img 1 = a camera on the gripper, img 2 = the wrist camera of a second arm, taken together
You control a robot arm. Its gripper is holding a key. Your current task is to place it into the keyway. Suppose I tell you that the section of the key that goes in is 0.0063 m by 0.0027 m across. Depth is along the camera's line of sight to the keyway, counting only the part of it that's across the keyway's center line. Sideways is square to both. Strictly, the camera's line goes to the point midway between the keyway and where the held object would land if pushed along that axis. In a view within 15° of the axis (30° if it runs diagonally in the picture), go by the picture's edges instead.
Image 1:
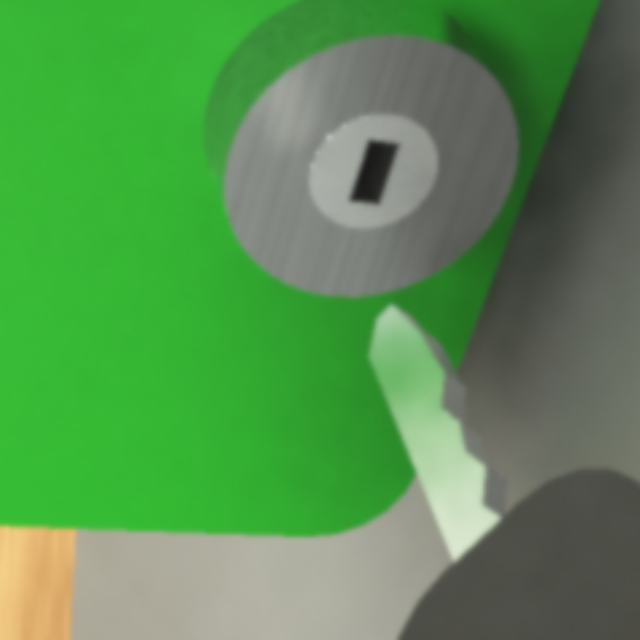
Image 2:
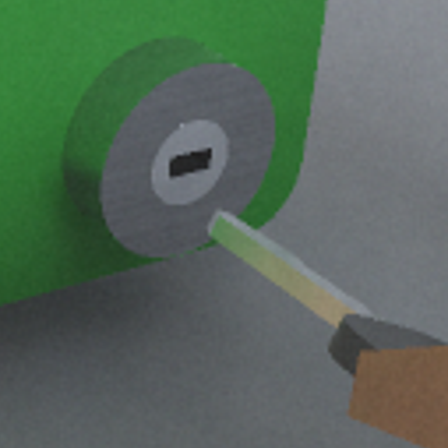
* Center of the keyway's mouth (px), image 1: [374, 172]
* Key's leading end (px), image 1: [394, 318]
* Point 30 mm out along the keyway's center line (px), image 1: [471, 368]
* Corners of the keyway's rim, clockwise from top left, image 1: [368, 138], [400, 142], [379, 204], [348, 201]
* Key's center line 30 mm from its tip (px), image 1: [496, 547]
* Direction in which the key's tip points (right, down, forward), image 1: [-0.29, -0.61, 0.74]
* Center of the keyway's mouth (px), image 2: [190, 163]
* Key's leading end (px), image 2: [216, 220]
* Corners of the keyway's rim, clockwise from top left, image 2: [170, 157], [212, 147], [209, 168], [168, 179]
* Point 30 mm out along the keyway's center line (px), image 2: [338, 267]
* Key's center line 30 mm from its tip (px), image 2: [381, 337]
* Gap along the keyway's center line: 14.4 mm
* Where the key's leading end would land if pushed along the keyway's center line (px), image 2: [150, 171]
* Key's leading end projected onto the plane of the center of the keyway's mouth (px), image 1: [353, 229]
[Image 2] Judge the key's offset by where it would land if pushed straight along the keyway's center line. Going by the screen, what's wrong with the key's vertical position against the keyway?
It's low
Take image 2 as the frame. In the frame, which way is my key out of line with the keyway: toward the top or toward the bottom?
bottom
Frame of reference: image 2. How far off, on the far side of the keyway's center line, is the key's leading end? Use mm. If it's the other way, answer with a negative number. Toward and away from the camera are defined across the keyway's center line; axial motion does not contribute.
-5.0
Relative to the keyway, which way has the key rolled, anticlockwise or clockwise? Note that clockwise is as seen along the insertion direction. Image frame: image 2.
Clockwise
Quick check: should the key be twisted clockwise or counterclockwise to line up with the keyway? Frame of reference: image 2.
counterclockwise
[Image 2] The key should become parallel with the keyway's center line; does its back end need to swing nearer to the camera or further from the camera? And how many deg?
0°
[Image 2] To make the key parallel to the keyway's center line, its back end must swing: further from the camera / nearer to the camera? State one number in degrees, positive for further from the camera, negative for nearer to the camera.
0
